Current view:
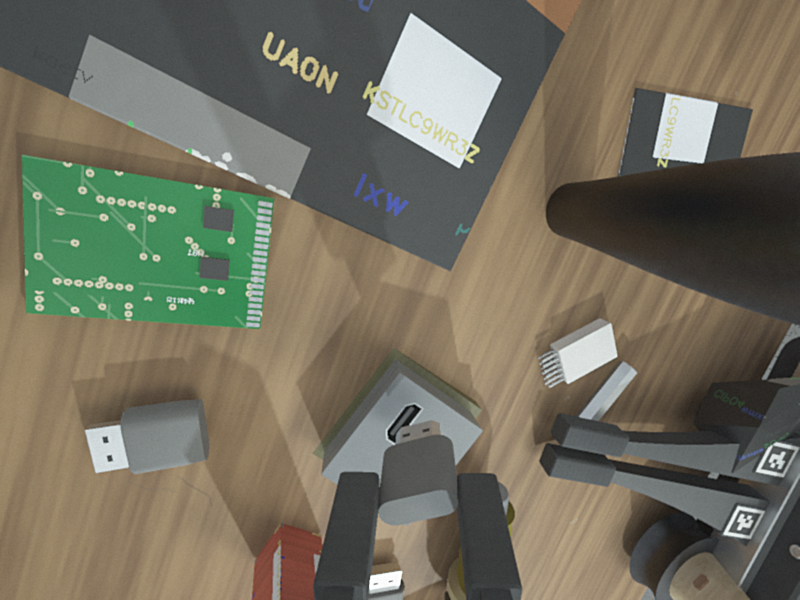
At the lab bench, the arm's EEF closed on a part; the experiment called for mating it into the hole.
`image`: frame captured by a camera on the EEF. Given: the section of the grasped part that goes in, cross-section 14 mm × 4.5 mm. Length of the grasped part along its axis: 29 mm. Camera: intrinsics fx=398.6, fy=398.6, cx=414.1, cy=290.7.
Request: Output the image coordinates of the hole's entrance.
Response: [402, 422]
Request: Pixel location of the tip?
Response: [418, 429]
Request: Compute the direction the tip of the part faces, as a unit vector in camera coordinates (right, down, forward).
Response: [0.01, -0.35, 0.94]
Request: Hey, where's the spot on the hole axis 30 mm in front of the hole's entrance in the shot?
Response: [416, 479]
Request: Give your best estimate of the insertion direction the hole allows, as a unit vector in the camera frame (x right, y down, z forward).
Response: [-0.15, -0.15, 0.98]
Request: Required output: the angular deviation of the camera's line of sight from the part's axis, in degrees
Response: 40
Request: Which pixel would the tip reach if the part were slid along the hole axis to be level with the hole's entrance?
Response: [415, 419]
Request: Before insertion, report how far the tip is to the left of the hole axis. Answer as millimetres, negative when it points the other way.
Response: -4.2
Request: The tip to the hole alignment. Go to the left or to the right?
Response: Left
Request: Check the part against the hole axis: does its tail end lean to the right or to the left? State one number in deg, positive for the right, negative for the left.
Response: -12
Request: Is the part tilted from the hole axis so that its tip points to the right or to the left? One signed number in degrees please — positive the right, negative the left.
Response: 12
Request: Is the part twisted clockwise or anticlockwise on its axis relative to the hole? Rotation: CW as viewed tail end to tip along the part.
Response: Clockwise
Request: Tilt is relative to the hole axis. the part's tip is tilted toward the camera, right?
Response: yes
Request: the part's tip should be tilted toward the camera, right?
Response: no
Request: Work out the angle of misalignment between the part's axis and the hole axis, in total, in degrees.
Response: 15
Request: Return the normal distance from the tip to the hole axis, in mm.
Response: 4.3
